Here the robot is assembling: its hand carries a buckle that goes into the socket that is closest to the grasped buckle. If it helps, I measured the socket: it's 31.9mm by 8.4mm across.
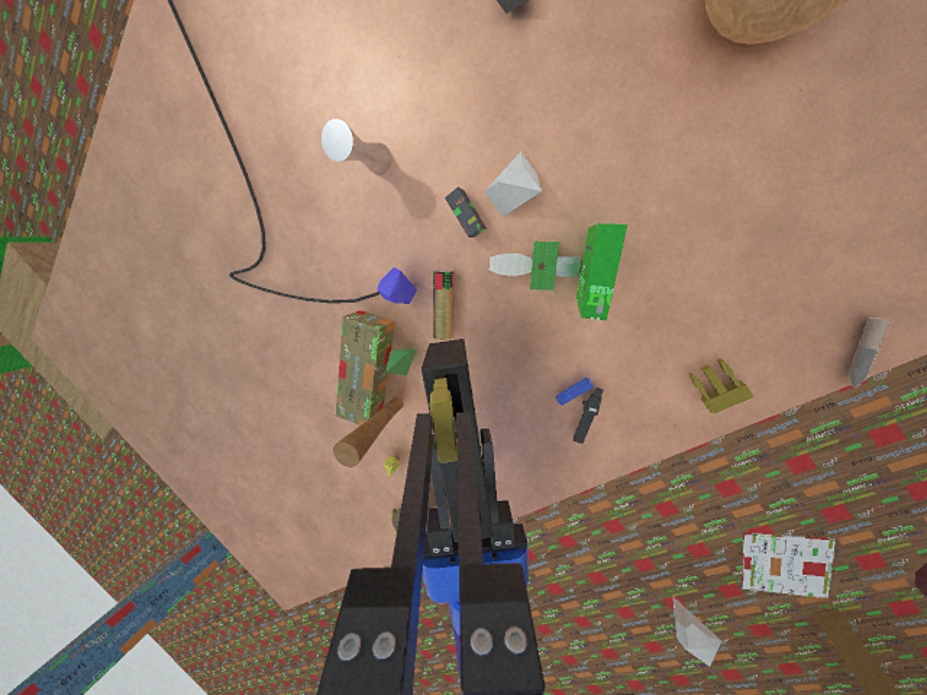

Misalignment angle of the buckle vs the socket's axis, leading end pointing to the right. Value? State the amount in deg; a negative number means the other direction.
-2
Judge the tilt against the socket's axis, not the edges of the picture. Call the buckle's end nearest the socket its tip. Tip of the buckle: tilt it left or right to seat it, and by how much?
Right by 2°
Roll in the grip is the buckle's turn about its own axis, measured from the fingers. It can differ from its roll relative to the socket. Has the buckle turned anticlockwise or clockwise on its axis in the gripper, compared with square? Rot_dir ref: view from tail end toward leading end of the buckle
Anticlockwise
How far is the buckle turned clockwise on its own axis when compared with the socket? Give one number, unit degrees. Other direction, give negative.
2
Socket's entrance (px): [454, 397]
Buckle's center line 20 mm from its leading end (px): [443, 413]
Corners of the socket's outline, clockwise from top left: [443, 374], [457, 372], [464, 419], [451, 421]
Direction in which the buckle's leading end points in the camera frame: [-0.07, -0.24, 0.97]
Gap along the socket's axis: 0.5 mm
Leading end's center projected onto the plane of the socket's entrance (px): [443, 399]
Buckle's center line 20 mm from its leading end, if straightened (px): [442, 414]
